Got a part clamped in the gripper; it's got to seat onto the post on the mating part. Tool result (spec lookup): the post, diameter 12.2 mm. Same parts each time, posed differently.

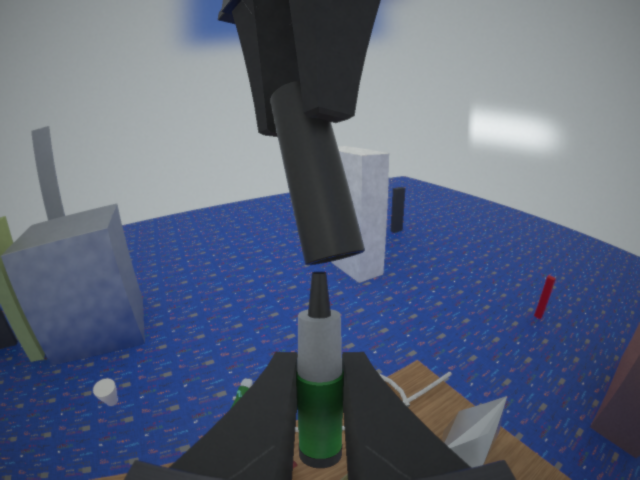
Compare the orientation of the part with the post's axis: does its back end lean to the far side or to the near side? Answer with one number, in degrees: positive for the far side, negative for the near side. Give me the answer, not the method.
14
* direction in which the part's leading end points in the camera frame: [0.22, 0.96, -0.15]
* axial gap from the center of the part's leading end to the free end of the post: 0.0027 m

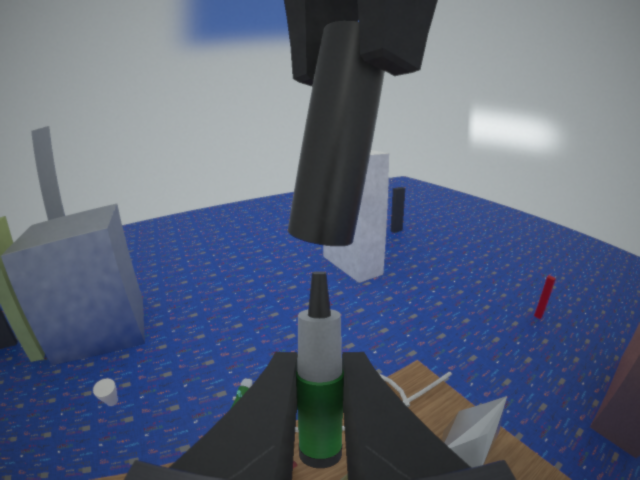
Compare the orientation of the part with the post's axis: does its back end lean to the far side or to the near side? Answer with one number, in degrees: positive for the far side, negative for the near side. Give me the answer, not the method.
-9
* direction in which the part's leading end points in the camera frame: [-0.17, 0.96, 0.24]
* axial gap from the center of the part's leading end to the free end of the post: 0.0090 m

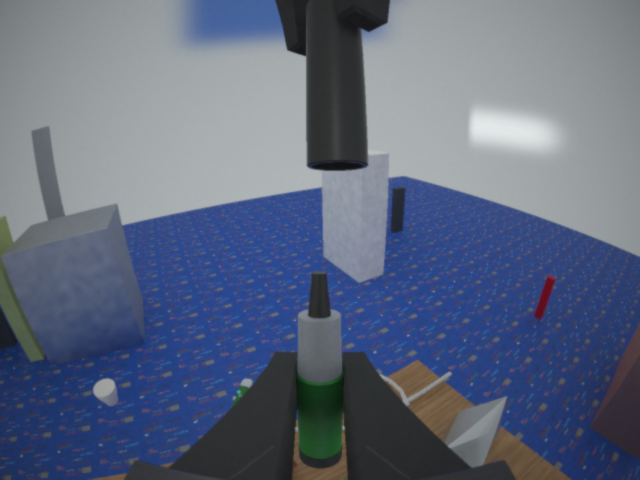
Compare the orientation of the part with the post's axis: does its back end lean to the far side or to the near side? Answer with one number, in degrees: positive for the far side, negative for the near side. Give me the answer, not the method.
1
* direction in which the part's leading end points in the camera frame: [0.01, 1.00, 0.07]
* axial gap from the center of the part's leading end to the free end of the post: 0.0271 m

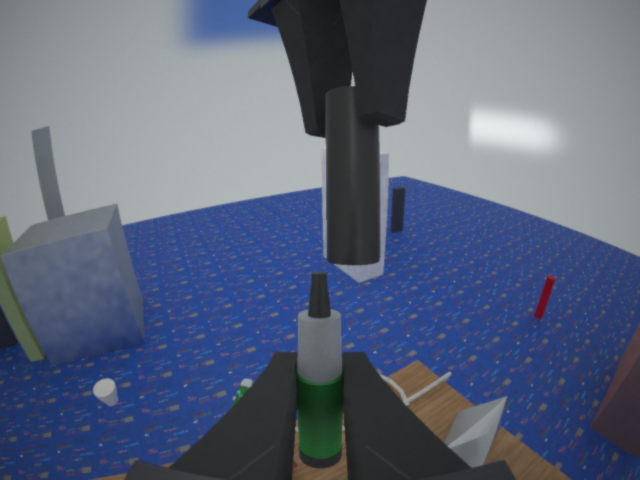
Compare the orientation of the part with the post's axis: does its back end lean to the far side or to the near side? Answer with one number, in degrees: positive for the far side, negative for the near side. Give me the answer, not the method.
0
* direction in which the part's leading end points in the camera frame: [0.01, 1.00, 0.09]
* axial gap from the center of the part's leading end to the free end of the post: 0.0002 m

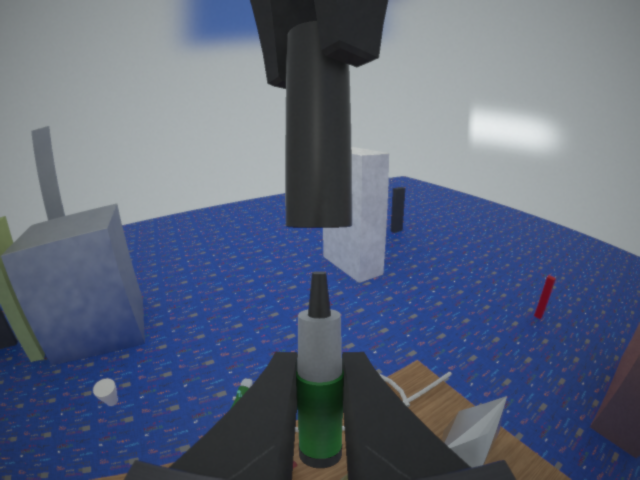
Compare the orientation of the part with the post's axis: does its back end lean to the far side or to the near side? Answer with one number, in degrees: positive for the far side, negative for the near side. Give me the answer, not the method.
0
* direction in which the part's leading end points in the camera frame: [0.01, 1.00, 0.09]
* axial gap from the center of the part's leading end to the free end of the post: 0.0116 m

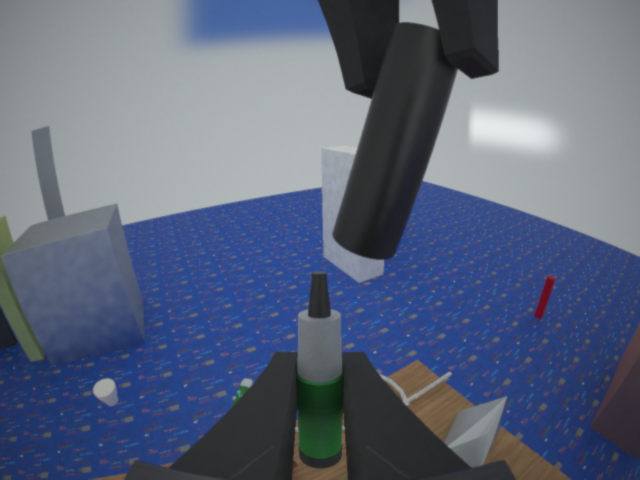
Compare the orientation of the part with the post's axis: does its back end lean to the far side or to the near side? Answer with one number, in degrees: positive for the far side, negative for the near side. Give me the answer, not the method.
-18
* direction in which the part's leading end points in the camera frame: [-0.25, 0.88, 0.40]
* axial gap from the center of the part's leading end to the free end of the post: 0.0074 m

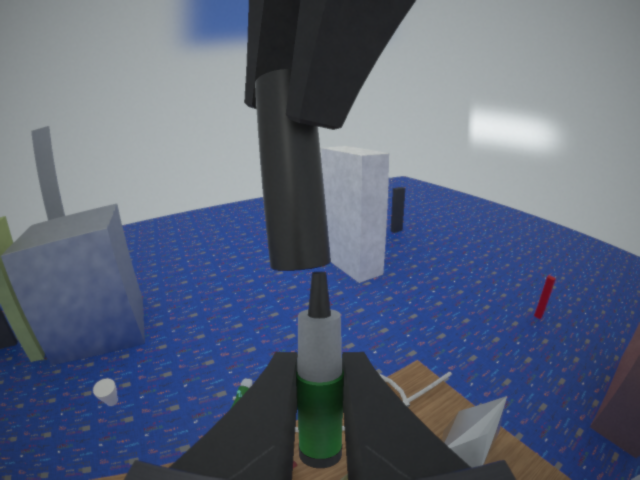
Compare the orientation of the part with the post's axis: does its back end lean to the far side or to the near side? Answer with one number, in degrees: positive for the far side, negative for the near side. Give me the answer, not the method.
1
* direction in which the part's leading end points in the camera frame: [0.09, 0.99, 0.08]
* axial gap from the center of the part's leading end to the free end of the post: 0.0009 m

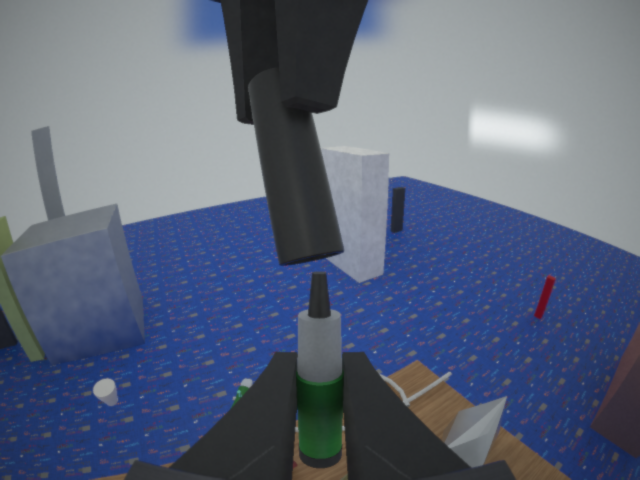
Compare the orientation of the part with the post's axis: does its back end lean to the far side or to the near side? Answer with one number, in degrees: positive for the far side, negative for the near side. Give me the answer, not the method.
13
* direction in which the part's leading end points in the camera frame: [0.21, 0.97, -0.13]
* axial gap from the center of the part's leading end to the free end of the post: 0.0036 m
